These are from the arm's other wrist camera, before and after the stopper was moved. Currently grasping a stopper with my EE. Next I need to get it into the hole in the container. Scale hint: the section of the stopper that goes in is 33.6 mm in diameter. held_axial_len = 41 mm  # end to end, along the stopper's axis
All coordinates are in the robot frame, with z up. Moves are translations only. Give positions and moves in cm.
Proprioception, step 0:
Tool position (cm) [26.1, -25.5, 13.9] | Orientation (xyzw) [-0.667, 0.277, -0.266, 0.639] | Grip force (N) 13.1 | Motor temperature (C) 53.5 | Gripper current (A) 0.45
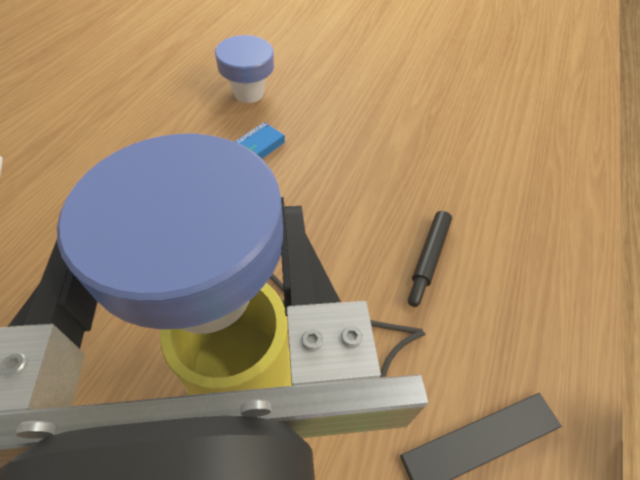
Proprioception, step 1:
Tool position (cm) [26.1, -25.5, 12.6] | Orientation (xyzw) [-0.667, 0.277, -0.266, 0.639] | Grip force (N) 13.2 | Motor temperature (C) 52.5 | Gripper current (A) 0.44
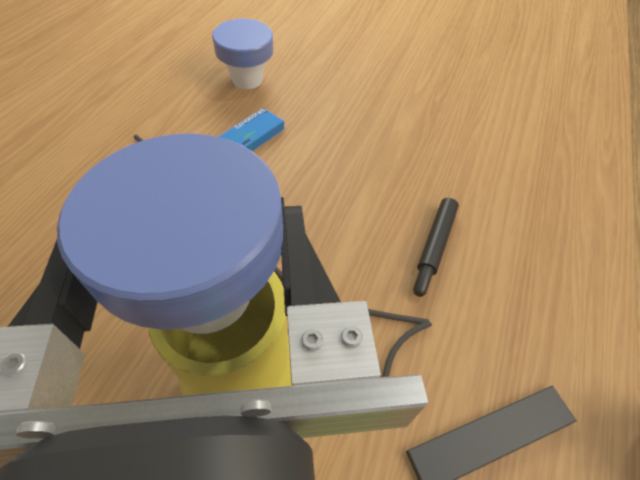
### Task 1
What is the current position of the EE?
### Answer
[26.1, -25.5, 12.6]

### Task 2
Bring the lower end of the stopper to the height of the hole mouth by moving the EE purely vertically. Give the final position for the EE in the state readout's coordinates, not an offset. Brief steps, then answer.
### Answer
Now at [26.1, -25.5, 12.6]
Move by [0.0, 0.0, -0.3]
x: 26.1 + 0.0 = 26.1
y: -25.5 + 0.0 = -25.5
z: 12.6 - 0.3 = 12.3
Final answer: [26.1, -25.5, 12.3]

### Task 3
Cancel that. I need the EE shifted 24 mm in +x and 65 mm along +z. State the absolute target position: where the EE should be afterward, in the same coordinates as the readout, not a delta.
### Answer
[28.5, -25.5, 19.1]
